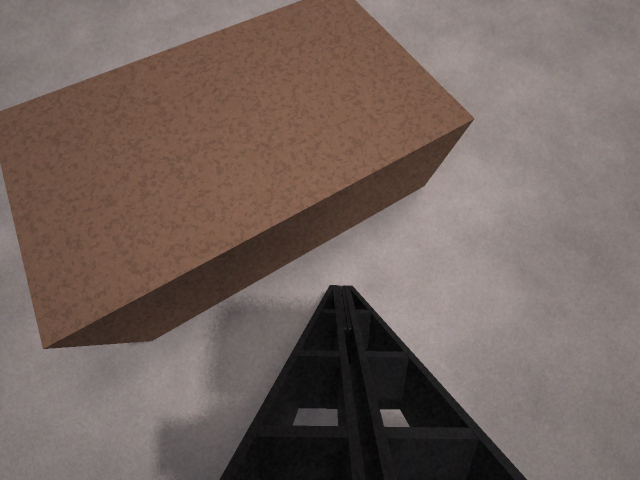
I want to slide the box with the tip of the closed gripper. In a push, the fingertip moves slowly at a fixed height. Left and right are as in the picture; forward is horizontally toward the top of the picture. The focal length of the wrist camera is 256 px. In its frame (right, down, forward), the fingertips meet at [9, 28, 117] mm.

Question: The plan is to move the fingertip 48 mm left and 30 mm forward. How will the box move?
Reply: It slides, and turns clockwise by about 15° (seen from above).

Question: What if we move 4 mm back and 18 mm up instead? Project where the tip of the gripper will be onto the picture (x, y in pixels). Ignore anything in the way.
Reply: [344, 305]

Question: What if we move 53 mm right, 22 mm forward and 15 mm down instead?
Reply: [434, 262]
